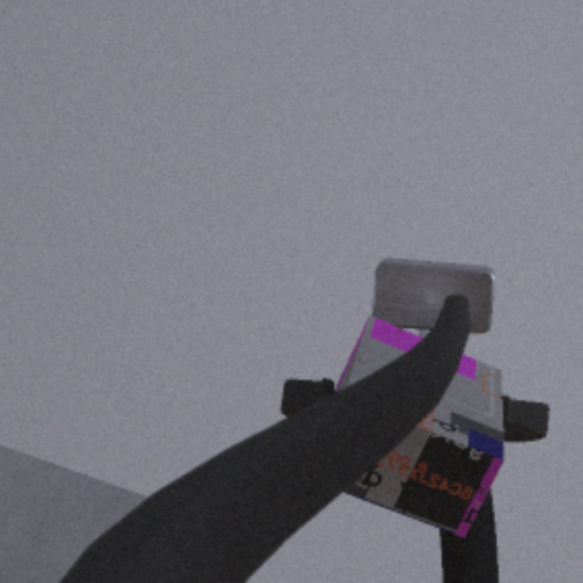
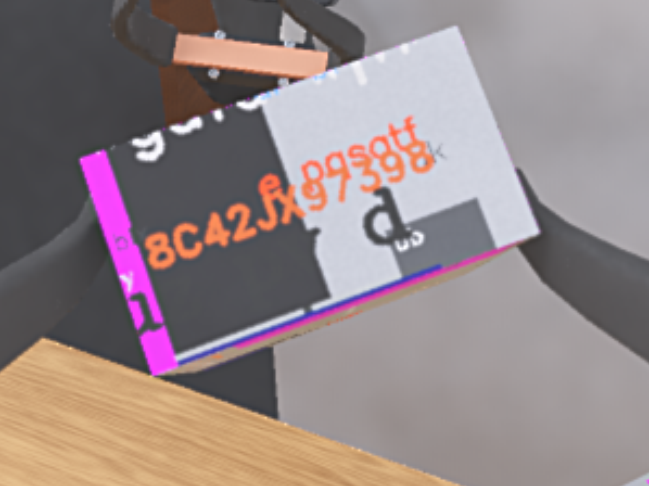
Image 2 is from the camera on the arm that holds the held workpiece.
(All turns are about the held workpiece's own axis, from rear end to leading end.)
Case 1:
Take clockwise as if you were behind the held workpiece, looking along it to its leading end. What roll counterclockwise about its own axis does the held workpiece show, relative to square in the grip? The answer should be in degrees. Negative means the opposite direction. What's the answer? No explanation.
18
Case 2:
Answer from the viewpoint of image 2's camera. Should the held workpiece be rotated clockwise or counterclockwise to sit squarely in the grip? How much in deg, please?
clockwise, 18°
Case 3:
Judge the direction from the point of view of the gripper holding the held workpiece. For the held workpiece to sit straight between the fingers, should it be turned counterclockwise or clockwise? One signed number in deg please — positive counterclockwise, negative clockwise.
-18
